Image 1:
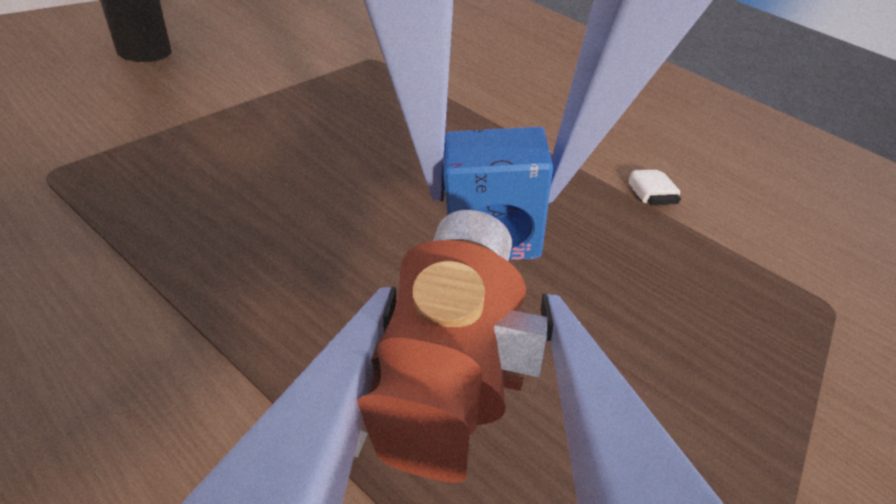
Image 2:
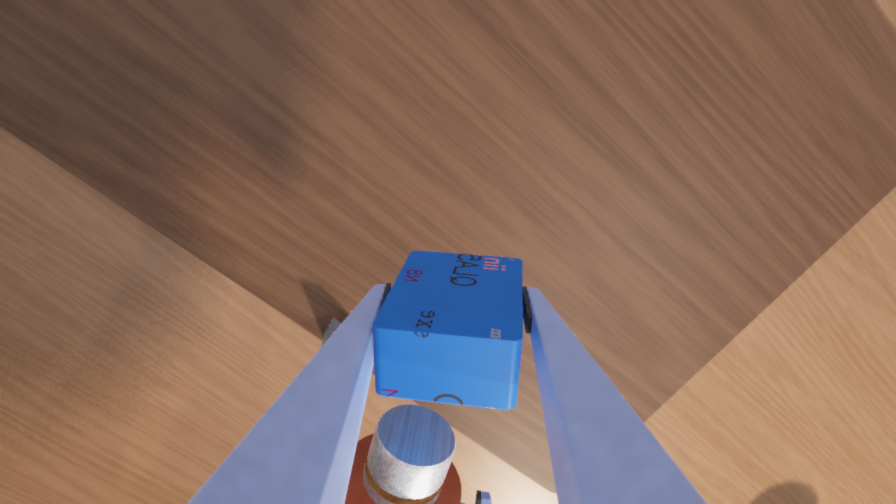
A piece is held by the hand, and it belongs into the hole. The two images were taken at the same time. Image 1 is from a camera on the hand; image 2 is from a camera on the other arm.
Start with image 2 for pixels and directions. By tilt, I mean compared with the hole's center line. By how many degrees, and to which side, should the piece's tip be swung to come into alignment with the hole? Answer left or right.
14 degrees, left

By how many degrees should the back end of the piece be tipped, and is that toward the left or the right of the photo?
14°, toward the right.

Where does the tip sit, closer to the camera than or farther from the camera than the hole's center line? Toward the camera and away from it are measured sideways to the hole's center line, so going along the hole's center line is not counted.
closer

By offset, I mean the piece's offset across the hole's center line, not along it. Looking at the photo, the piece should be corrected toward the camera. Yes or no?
No

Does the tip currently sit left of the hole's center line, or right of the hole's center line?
left

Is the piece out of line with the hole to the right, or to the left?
left

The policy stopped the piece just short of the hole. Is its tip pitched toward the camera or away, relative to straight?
Its tip is pitched toward the camera.

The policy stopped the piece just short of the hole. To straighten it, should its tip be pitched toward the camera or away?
Its tip should be pitched away from the camera.
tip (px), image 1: [474, 235]
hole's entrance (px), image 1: [497, 230]
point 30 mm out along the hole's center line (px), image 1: [503, 291]
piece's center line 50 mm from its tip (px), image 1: [439, 364]
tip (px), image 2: [417, 433]
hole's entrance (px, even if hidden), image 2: [457, 341]
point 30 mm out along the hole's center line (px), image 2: [455, 412]
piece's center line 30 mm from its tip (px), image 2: [395, 497]
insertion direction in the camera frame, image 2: [0.02, -0.92, -0.39]
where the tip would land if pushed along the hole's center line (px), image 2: [417, 377]
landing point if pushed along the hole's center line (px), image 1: [472, 193]
